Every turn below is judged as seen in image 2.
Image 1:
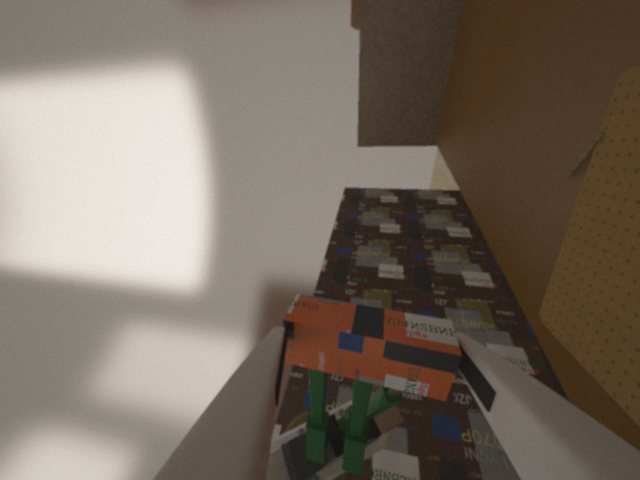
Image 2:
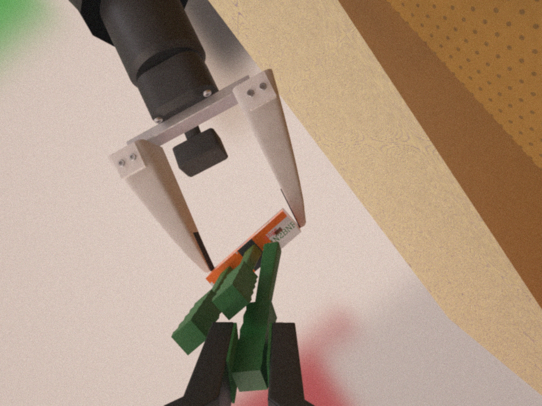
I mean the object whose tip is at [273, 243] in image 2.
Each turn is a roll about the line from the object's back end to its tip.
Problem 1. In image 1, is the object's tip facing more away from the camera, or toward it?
toward

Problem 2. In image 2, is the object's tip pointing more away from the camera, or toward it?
away
